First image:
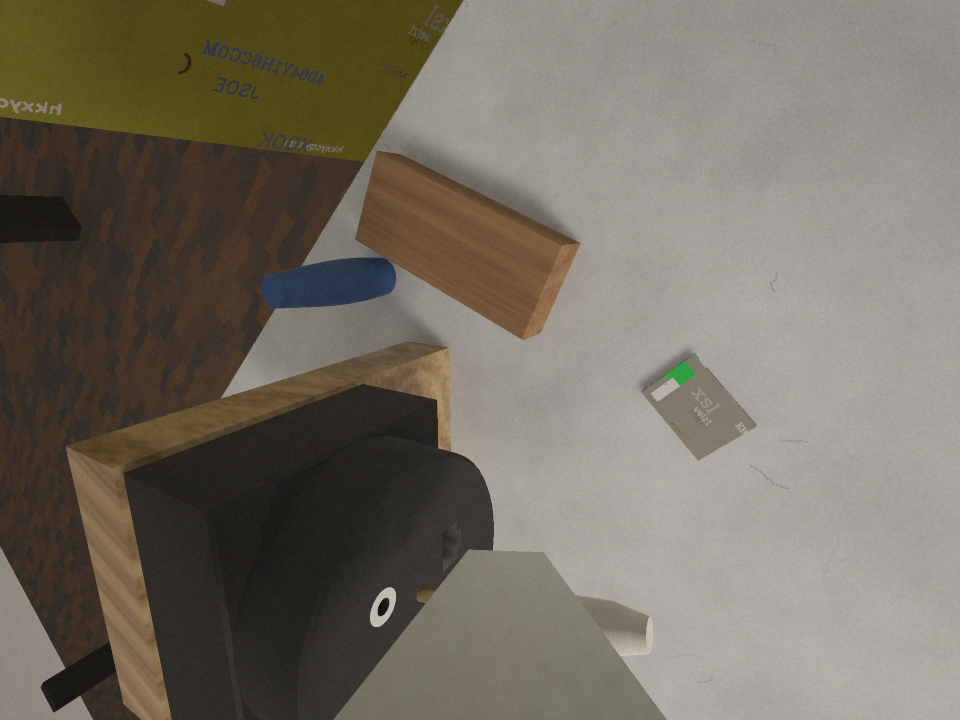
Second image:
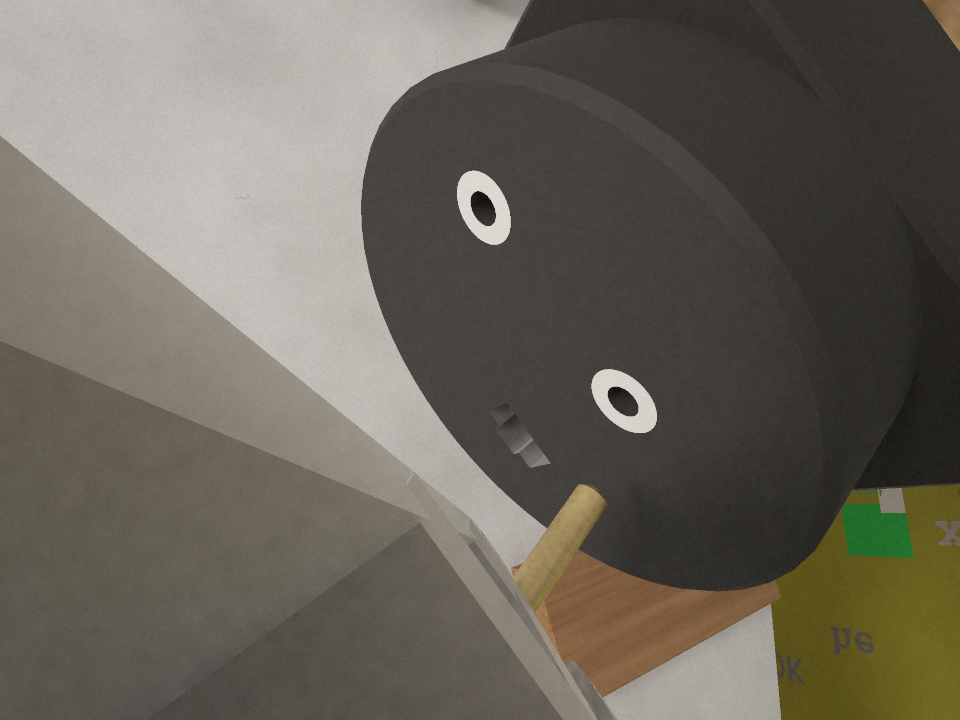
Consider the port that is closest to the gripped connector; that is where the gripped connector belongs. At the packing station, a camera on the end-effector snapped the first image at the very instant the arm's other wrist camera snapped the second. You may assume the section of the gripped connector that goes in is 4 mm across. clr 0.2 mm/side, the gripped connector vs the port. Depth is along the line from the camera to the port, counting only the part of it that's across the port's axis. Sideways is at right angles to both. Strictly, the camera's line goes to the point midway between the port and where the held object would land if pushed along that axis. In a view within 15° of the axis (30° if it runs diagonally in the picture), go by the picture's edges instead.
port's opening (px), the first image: (383, 606)
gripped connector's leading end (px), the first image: (419, 592)
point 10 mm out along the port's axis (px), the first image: (415, 622)
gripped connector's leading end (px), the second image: (594, 491)
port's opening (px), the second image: (622, 401)
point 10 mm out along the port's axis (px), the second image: (571, 450)
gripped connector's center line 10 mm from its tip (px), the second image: (546, 561)
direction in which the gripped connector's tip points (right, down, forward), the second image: [0.62, -0.68, 0.40]
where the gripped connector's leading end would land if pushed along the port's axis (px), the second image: (638, 445)
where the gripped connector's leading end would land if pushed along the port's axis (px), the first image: (389, 578)
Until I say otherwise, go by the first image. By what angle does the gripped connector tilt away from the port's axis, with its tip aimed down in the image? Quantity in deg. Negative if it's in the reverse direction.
10
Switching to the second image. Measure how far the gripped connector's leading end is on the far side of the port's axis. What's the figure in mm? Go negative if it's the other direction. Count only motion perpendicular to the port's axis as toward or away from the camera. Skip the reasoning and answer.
4.5
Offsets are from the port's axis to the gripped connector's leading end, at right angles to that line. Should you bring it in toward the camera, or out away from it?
In toward the camera
